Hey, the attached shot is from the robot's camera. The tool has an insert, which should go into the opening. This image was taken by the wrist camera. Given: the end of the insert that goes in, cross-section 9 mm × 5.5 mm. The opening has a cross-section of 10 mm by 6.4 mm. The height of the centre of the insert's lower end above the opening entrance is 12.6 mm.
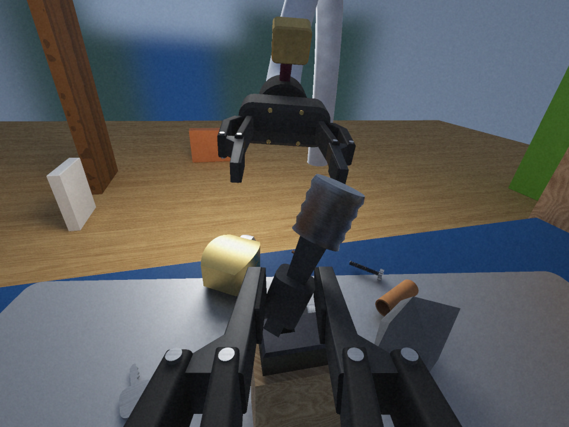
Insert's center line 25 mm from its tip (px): [288, 295]
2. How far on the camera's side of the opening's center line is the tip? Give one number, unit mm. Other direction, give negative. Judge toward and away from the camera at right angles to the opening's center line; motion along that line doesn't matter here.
10.8
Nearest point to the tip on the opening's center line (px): [286, 313]
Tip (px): [272, 329]
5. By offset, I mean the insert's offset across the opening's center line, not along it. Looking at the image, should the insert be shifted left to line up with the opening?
No
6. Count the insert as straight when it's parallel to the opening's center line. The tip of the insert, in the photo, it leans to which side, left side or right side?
left
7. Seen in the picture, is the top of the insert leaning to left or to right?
right
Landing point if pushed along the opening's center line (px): [272, 344]
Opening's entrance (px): [285, 328]
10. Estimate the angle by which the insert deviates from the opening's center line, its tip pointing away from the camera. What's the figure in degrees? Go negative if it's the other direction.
-1
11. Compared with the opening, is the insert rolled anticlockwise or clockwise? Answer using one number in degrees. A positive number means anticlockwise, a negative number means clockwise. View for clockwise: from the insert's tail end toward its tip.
-34
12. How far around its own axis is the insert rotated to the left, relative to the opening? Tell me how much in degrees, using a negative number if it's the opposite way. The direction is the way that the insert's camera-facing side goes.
34
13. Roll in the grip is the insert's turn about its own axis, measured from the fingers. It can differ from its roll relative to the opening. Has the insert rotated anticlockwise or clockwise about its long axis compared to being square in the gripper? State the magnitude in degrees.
21° clockwise
